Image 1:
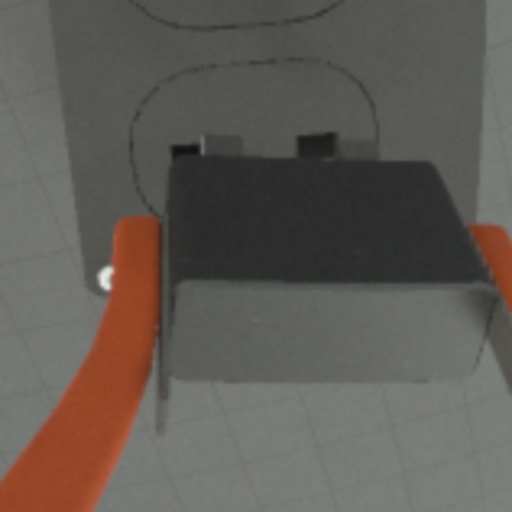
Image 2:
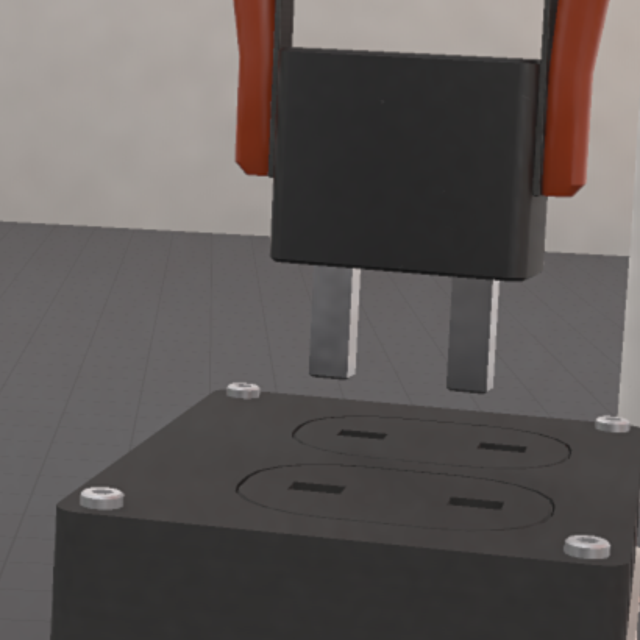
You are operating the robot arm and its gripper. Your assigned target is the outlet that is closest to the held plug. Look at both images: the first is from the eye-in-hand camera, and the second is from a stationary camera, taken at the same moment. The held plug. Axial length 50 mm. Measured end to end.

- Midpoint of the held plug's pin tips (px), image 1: (287, 146)
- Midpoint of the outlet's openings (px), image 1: (255, 151)
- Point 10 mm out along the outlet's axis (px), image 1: (259, 180)
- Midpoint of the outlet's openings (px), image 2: (431, 441)
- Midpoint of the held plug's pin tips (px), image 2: (399, 384)
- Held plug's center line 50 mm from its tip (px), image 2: (417, 56)
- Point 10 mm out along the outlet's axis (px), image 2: (436, 377)
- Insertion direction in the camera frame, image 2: [-0.06, 0.99, 0.13]
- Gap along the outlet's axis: 0.9 cm
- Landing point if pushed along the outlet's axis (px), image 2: (395, 444)
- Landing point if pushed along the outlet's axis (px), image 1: (282, 121)
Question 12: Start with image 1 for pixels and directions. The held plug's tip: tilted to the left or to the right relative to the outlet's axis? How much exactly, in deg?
Left, 0.8°
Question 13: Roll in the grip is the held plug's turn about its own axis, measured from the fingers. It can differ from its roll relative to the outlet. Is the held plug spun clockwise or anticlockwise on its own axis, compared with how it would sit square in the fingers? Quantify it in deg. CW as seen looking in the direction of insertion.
0.0°
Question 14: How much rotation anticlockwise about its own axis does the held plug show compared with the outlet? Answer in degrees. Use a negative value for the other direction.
-8.4
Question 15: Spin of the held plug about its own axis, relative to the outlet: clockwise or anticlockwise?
Clockwise
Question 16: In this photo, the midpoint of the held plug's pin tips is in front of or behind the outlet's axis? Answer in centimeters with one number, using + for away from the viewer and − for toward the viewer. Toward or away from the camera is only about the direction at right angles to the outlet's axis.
-0.5
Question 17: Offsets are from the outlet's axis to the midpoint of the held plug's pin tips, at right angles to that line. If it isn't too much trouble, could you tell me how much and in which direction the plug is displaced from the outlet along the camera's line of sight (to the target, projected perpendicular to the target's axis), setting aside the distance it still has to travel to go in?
5 mm toward the camera
